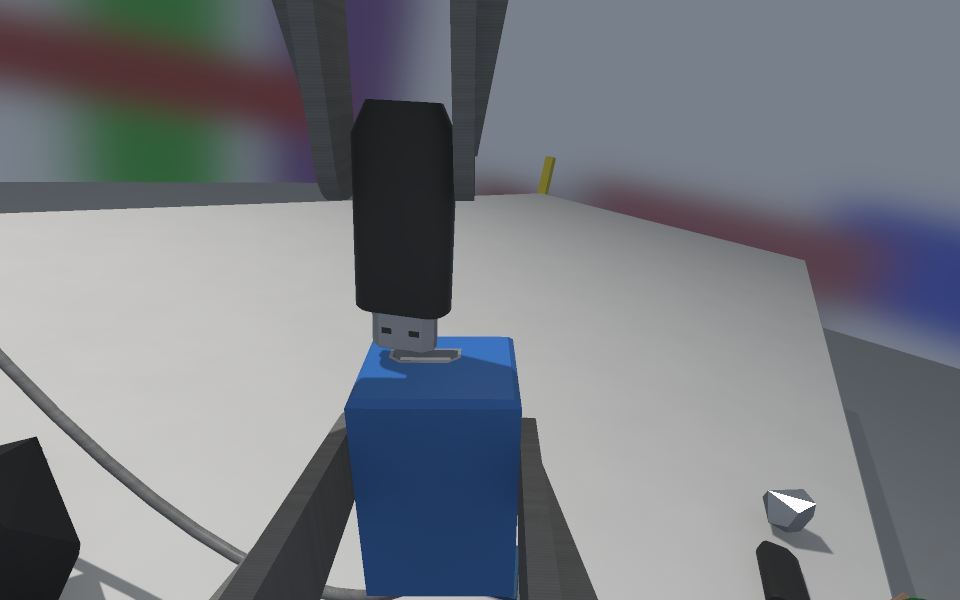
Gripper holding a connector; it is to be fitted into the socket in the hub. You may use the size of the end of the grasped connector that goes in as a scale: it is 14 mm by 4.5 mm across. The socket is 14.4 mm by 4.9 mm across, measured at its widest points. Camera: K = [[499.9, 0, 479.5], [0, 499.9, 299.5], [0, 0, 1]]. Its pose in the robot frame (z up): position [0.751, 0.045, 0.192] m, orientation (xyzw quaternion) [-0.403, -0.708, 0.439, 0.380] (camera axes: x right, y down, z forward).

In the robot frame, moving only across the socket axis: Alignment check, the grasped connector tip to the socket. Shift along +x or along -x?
-x
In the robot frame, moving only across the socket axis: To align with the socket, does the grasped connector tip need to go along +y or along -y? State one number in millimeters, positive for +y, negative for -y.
4.1
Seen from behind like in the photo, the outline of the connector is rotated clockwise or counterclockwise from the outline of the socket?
clockwise
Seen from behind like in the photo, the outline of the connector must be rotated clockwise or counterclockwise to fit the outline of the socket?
counterclockwise
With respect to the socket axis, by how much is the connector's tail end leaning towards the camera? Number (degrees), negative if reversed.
-2
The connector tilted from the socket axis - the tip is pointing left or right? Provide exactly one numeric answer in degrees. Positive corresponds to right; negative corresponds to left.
-3
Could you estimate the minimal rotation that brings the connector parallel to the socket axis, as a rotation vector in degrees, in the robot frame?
[2, 4, 0]
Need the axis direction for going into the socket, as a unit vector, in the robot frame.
[-0.13, 0.14, -0.98]
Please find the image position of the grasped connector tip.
(403, 346)
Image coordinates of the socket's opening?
(425, 355)
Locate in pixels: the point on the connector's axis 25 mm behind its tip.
(403, 234)
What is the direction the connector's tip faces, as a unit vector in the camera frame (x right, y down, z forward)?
[-0.06, 0.94, 0.35]
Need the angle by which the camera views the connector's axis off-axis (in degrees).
64
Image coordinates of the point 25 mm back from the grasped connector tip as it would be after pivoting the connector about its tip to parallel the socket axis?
(396, 236)
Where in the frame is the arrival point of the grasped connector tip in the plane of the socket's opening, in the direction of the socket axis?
(404, 356)
